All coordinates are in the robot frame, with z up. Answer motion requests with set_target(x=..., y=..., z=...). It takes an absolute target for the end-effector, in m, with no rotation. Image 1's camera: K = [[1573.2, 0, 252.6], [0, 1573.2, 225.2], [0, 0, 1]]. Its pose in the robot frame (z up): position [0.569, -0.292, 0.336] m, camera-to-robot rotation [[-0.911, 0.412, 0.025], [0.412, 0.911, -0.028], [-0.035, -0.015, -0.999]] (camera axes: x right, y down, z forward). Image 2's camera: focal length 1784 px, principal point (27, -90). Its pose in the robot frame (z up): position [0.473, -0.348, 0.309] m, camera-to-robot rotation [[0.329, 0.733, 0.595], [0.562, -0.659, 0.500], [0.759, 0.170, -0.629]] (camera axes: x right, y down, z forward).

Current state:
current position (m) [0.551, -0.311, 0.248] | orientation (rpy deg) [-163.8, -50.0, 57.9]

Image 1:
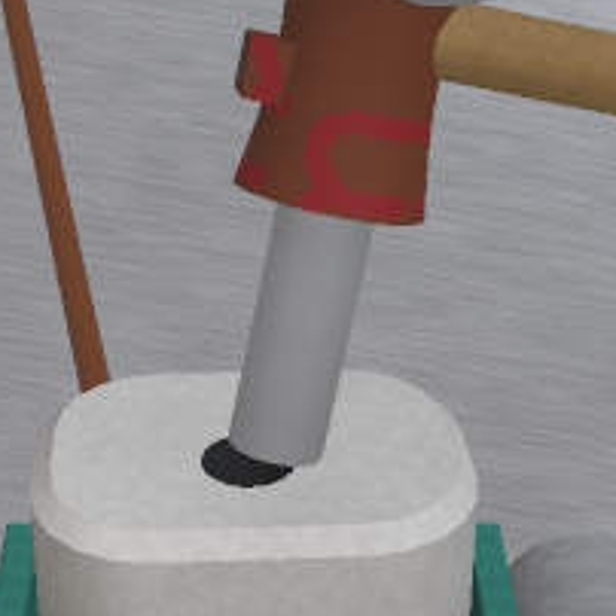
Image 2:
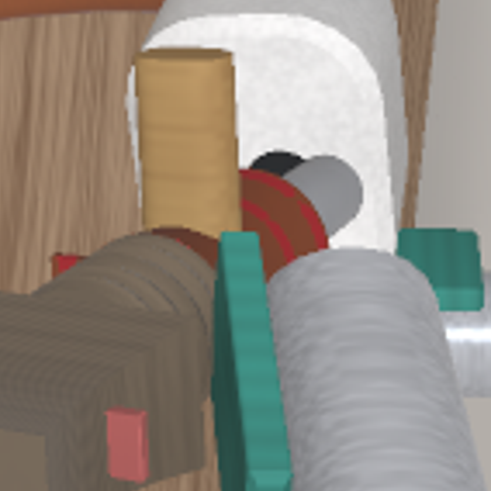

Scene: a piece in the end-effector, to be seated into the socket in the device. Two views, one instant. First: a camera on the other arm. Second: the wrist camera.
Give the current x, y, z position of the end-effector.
[0.551, -0.311, 0.248]
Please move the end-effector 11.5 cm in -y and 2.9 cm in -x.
set_target(x=0.522, y=-0.426, z=0.248)
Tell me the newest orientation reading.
[-163.8, -50.0, 57.9]
